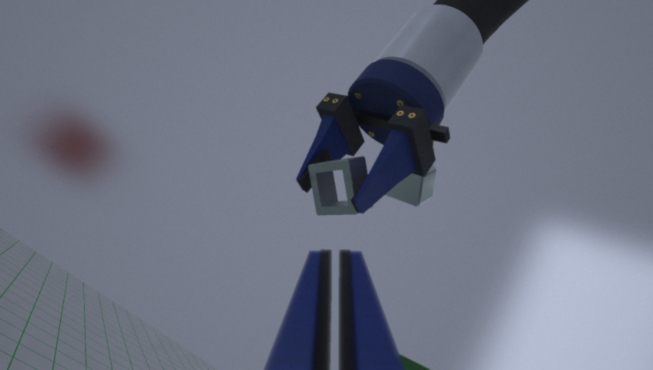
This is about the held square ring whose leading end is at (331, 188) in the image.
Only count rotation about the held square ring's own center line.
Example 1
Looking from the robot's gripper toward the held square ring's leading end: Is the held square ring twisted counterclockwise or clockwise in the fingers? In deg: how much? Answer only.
clockwise, 20 degrees
